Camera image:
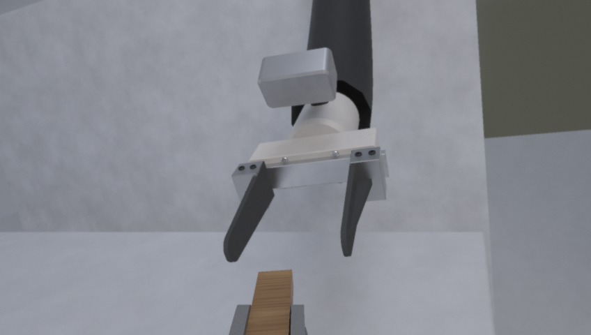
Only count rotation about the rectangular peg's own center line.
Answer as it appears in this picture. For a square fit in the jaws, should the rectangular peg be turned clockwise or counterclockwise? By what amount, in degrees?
5° clockwise
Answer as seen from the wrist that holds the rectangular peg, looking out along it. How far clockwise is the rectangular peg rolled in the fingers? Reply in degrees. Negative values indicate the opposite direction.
-5
